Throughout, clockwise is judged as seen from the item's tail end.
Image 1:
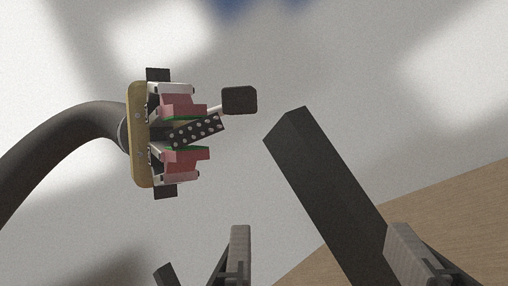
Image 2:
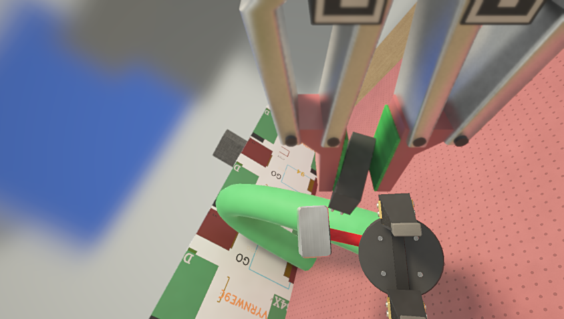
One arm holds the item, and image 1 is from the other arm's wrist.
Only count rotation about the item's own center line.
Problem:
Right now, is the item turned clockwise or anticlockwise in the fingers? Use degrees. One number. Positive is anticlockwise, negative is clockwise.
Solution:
-20
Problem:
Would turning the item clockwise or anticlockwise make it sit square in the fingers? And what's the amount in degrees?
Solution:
Anticlockwise, 20°
